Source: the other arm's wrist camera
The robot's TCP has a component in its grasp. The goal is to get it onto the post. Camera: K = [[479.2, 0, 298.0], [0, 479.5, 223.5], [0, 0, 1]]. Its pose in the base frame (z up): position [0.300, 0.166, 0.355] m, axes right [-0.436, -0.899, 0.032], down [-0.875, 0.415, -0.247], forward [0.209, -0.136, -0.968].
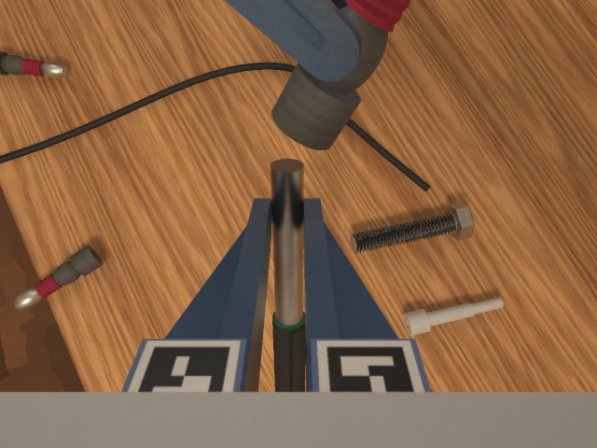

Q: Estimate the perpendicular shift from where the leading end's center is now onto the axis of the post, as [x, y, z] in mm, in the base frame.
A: [2.7, 3.1, -1.2]
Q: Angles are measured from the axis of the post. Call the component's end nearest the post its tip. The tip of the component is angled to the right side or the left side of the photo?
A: It is angled to the left side.
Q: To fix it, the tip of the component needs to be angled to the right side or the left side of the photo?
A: It needs to be angled to the right side.
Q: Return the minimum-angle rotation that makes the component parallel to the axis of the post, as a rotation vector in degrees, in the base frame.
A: [-16, 15, 20]
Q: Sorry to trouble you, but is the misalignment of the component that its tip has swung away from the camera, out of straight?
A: Yes
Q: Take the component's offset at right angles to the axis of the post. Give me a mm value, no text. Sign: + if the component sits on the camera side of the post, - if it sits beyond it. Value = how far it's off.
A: 1.5
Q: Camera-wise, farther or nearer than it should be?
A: Nearer
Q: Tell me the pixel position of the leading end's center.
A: (301, 128)
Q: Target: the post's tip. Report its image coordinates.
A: (287, 165)
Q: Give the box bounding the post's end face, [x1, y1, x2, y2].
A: [270, 158, 303, 172]
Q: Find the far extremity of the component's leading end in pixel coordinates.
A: (302, 114)
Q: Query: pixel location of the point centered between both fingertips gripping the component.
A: (357, 59)
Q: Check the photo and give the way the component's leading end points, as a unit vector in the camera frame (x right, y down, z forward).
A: [-0.48, 0.69, 0.54]
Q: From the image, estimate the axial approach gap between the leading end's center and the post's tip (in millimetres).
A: 11.2
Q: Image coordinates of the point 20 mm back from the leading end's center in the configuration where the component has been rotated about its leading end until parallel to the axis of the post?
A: (301, 49)
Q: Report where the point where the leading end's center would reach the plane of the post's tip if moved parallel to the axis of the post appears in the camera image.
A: (301, 167)
